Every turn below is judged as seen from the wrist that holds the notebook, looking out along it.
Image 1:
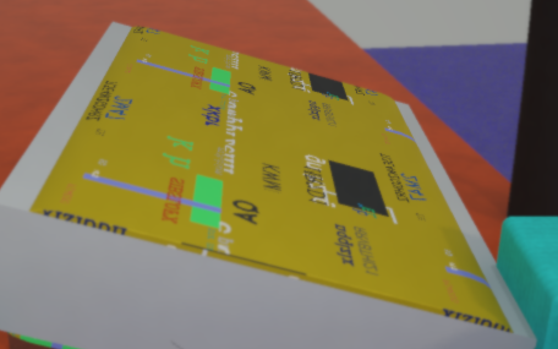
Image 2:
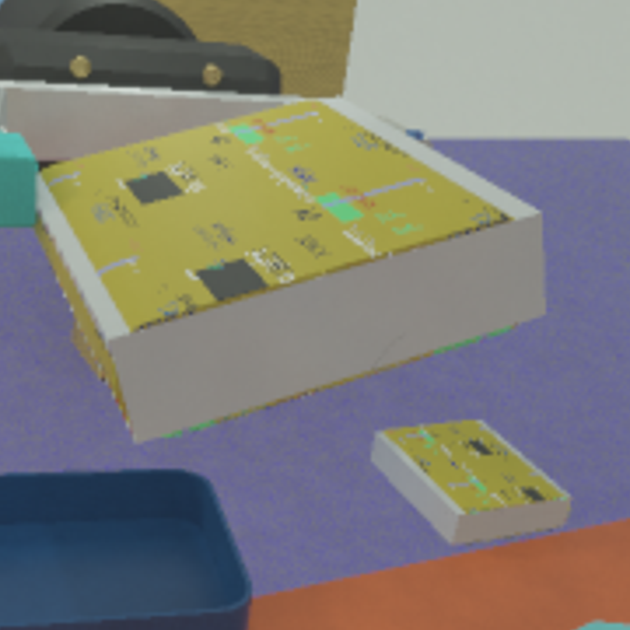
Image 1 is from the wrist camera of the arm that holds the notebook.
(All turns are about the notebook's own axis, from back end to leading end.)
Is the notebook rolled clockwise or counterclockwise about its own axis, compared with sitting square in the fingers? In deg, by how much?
Clockwise, 16°
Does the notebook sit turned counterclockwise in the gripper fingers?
No
